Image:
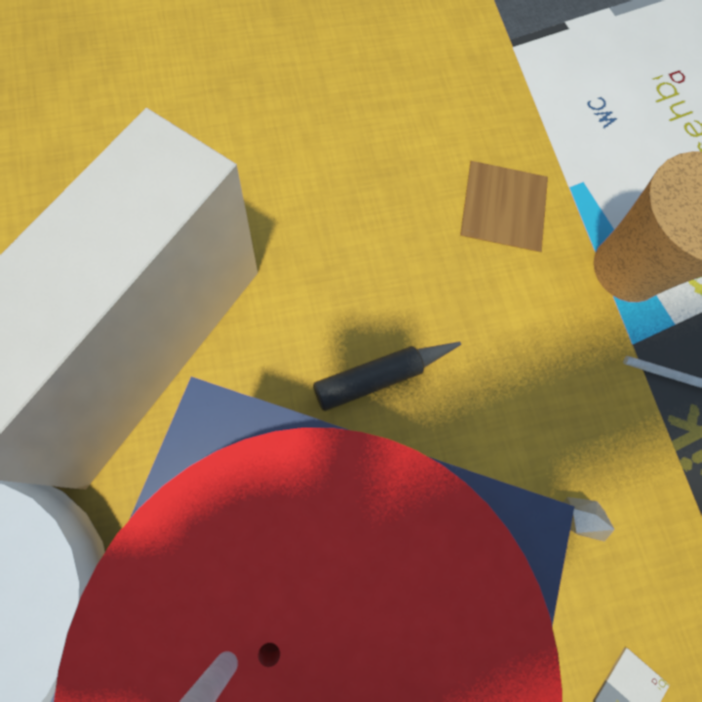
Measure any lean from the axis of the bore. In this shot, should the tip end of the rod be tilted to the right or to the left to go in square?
It should be tilted to the left.

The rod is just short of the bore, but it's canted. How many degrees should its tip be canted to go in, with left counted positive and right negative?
+3.7°

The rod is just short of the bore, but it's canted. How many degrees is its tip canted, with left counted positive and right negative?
-3.7°

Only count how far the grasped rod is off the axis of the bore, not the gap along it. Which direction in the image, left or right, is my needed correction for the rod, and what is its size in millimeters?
Right, 8.4 mm

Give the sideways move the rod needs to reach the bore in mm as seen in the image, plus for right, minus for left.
+8.4 mm

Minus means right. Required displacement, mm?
-8.4 mm
